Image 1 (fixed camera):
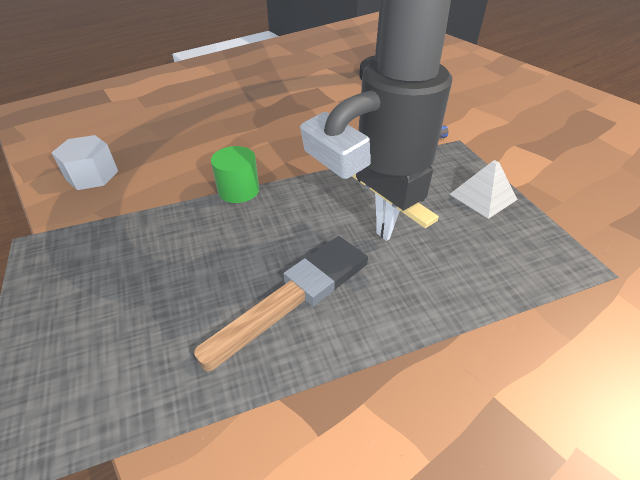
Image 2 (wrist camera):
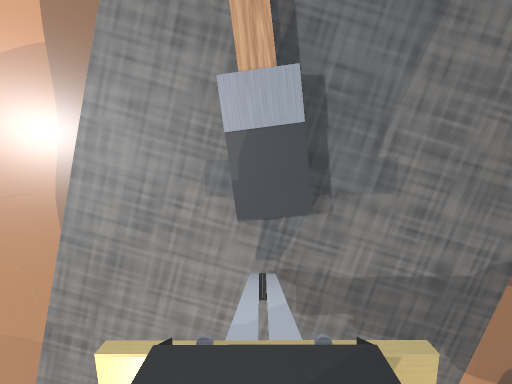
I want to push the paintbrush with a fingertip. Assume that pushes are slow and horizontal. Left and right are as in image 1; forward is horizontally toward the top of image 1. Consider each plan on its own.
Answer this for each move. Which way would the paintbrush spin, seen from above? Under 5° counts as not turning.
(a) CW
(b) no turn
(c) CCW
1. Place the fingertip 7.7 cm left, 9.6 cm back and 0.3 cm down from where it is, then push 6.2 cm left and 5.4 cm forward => a
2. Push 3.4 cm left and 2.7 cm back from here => b
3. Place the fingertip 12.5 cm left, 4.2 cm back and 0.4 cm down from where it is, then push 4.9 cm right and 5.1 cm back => c
